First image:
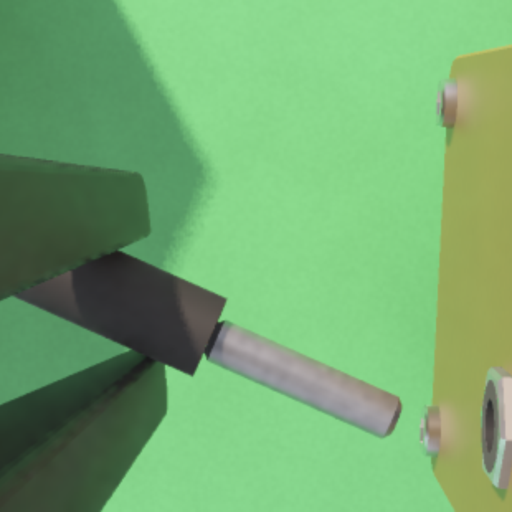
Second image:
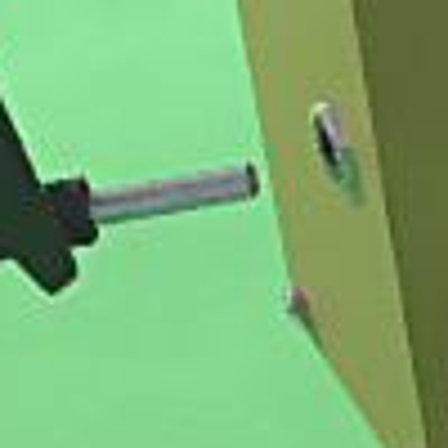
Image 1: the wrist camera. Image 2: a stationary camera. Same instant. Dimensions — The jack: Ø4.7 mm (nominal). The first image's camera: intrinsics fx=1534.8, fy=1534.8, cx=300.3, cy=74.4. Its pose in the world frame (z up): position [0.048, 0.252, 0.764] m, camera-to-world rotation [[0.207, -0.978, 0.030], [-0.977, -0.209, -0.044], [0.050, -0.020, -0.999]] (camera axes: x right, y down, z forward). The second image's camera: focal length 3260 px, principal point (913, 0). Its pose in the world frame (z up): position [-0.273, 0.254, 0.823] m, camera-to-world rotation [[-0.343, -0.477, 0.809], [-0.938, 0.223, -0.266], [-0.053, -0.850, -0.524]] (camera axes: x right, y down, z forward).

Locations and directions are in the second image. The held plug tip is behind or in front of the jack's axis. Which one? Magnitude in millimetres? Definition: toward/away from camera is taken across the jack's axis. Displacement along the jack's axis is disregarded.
0 mm
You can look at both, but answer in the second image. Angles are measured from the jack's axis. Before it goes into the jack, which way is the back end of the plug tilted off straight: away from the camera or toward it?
The back end is tilted 20° away from the camera.
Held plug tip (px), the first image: (396, 420)
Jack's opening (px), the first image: (490, 426)
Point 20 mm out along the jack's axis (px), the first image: (263, 416)
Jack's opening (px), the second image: (327, 148)
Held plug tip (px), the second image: (256, 179)
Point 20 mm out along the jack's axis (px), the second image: (148, 207)
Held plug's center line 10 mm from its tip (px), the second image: (163, 196)
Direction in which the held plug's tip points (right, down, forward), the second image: [0.98, -0.18, 0.06]
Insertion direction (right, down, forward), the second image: [0.87, -0.29, 0.39]
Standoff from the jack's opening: 8 mm
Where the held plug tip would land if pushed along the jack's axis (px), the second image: (329, 155)
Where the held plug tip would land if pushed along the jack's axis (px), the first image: (488, 424)
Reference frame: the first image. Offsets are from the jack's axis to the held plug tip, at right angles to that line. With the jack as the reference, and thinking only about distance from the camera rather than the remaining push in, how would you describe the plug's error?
Further from the camera than the target
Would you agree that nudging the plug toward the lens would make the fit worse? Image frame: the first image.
No
